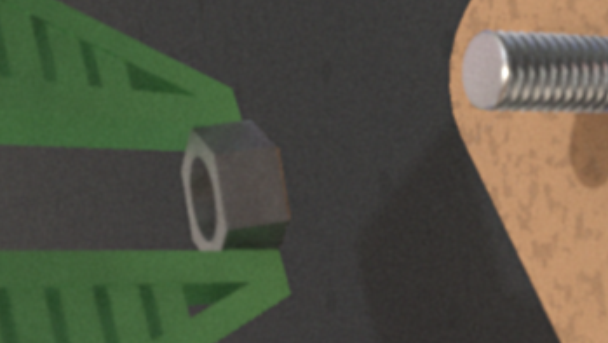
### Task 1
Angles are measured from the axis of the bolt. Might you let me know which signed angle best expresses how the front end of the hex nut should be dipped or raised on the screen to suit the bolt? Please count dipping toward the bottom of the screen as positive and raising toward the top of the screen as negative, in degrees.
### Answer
+8°
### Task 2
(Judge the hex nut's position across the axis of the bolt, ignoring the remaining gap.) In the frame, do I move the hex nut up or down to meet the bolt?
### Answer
up
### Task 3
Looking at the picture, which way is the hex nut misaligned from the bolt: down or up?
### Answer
Down
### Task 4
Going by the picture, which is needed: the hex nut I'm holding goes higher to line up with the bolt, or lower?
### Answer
higher
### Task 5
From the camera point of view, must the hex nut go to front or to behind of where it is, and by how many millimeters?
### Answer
To front, 12.1 mm
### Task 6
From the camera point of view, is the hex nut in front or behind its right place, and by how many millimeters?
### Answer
Behind, 12.1 mm
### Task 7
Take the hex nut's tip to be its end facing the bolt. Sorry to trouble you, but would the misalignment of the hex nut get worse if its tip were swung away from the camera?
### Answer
No
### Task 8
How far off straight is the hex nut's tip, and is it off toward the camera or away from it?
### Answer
5°, toward the camera
